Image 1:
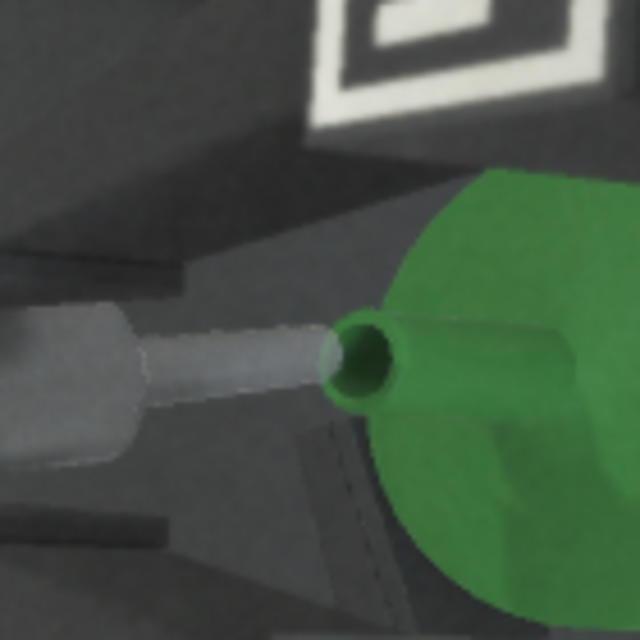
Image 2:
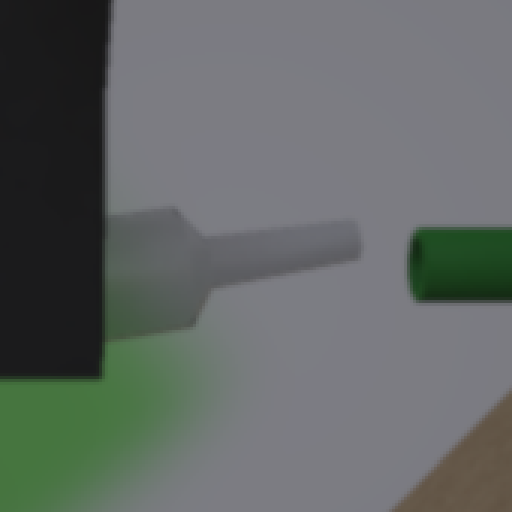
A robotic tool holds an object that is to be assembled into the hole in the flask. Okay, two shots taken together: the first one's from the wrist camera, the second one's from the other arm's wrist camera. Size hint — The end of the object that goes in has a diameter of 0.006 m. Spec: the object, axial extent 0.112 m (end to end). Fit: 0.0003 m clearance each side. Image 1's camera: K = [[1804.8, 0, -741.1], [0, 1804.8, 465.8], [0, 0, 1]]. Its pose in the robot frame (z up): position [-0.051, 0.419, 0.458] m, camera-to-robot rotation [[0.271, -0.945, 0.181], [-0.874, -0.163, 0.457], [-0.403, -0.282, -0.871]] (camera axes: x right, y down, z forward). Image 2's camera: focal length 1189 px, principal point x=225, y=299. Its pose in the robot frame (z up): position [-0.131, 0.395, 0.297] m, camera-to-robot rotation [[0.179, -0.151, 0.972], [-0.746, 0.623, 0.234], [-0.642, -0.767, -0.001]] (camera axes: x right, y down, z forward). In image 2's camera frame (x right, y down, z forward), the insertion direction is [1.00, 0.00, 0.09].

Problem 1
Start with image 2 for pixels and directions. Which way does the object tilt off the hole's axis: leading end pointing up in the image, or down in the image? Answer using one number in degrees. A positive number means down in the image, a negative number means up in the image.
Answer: -9
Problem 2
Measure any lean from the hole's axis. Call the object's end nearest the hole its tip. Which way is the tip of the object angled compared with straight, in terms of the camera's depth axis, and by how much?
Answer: Away from the camera, 7°
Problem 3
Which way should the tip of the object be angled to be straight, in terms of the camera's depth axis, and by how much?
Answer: Toward the camera, 7°
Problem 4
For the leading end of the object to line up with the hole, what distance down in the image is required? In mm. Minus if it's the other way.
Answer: 3.1
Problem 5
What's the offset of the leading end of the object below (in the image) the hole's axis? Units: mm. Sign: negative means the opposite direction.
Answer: -3.1
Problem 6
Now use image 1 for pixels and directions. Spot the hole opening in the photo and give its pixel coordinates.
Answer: x=358, y=361
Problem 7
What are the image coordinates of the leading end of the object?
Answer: x=321, y=353
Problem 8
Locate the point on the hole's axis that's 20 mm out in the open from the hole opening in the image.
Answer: x=170, y=347
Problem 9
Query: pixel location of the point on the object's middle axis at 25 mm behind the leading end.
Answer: x=48, y=382
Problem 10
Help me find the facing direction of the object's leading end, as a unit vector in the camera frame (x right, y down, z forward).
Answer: [0.98, -0.11, 0.15]
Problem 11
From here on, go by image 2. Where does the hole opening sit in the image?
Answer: x=415, y=265
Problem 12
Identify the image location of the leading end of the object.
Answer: x=355, y=239
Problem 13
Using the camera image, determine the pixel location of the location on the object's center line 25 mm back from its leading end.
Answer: x=148, y=272
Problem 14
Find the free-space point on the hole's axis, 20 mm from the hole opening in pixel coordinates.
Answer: x=248, y=264
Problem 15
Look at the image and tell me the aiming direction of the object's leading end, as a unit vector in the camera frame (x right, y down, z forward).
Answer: [0.97, -0.16, 0.20]
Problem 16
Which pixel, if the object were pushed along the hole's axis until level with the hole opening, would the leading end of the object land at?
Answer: x=416, y=239
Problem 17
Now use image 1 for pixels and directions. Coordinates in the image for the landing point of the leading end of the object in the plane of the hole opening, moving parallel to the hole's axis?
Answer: x=390, y=358
